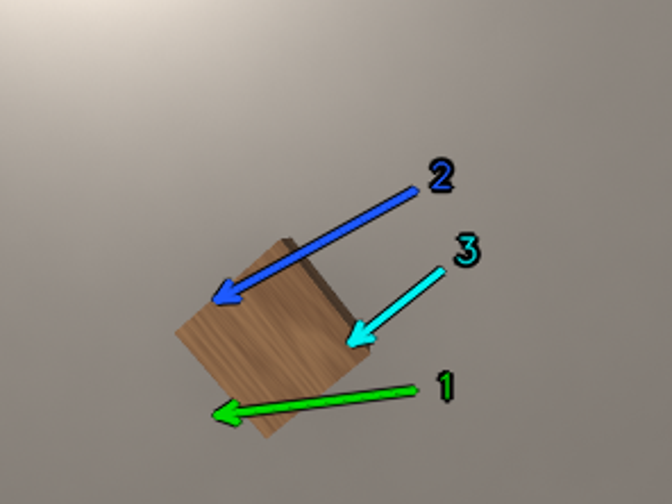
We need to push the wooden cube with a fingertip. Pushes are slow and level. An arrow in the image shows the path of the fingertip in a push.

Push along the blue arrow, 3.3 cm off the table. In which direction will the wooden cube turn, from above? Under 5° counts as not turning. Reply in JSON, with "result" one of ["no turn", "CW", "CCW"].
{"result": "CCW"}
